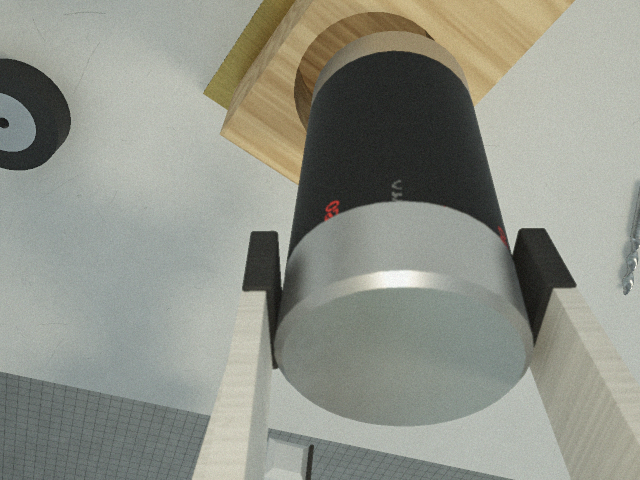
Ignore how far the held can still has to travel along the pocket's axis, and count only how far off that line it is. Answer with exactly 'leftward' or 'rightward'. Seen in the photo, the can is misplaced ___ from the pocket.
rightward
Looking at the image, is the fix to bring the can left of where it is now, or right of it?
The fix is to bring it left.
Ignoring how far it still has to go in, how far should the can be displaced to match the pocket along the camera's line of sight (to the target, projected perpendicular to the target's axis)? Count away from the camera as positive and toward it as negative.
-3.4 mm
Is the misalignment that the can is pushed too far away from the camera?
Yes
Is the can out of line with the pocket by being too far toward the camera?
No
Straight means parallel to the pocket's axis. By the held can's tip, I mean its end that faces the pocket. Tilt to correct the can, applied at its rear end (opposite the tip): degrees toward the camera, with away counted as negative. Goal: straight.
7°
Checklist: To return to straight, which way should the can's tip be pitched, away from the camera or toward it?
The tip should be pitched 7° away from the camera.
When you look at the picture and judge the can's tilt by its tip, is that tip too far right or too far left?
The tip is too far right.
